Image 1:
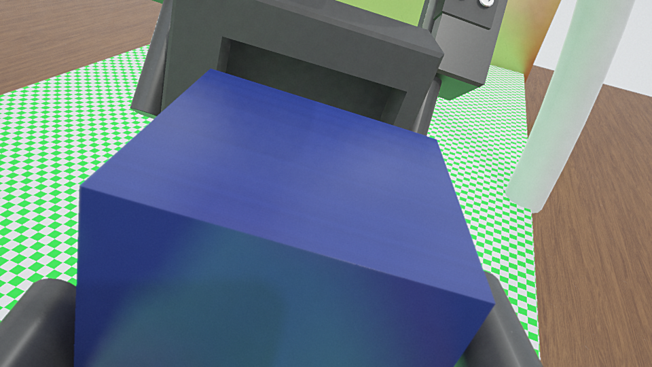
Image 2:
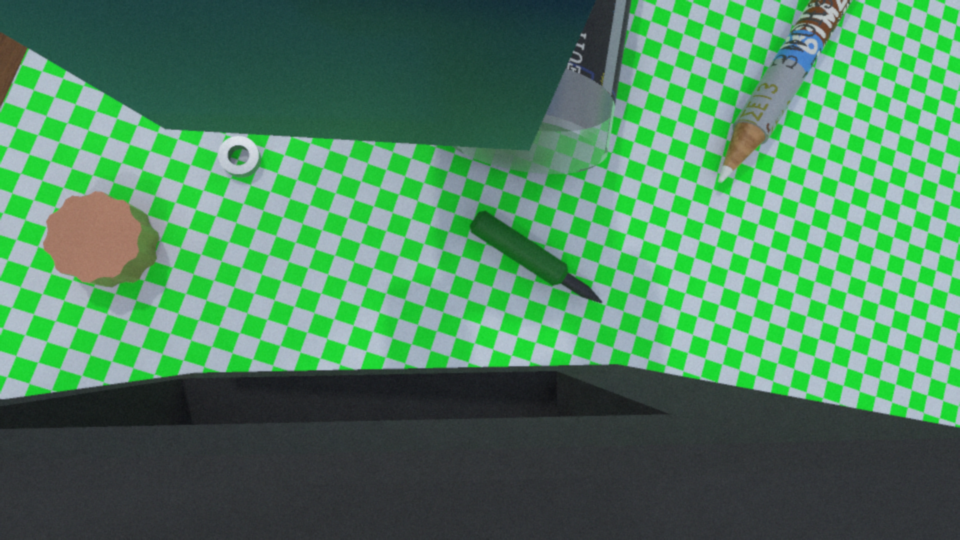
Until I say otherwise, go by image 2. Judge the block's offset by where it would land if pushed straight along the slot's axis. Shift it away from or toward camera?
Away

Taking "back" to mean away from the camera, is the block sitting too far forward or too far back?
too far forward

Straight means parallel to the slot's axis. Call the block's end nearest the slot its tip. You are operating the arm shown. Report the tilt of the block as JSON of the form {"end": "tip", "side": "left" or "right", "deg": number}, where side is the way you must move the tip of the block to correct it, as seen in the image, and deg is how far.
{"end": "tip", "side": "right", "deg": 3}

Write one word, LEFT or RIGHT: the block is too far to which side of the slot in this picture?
LEFT

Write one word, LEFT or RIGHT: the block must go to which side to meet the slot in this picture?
RIGHT

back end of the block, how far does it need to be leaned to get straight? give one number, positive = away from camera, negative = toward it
+3°

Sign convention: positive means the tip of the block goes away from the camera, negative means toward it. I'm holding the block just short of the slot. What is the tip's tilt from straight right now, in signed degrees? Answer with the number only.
3

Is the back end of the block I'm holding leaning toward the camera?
Yes.
